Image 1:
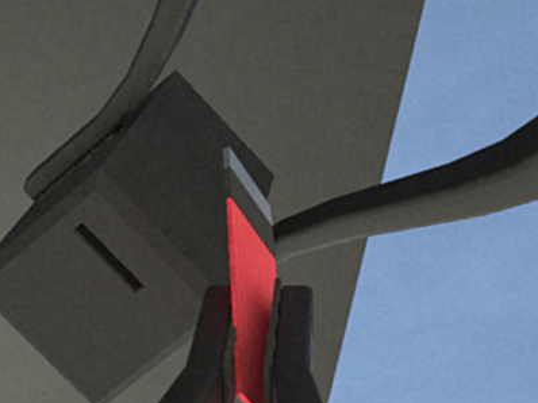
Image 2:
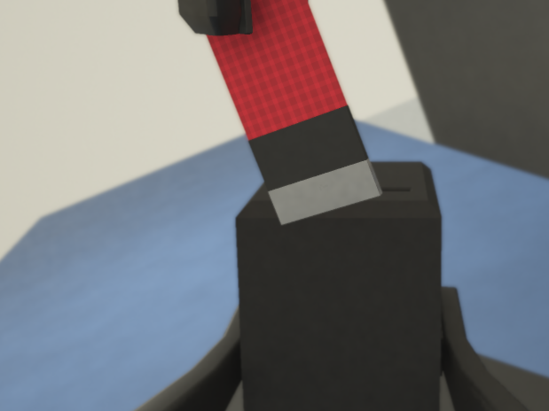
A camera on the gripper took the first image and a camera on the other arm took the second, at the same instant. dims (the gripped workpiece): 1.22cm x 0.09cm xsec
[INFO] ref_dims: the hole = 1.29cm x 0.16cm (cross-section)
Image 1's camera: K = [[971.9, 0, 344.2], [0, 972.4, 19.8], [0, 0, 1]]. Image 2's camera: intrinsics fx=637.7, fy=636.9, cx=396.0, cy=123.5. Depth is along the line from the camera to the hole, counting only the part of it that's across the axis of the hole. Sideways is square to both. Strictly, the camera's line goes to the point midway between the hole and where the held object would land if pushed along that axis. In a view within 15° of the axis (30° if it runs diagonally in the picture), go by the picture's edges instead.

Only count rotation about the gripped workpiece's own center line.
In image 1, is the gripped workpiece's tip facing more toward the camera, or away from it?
away
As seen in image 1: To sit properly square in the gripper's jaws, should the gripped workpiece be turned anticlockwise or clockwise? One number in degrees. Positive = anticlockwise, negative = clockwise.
-25
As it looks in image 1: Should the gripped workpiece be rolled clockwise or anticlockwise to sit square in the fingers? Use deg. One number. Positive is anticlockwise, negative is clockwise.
-25
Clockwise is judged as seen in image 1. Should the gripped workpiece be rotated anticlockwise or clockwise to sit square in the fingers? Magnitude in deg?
25 degrees clockwise
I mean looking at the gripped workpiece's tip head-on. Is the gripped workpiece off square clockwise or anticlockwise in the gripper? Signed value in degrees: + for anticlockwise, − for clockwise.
-25
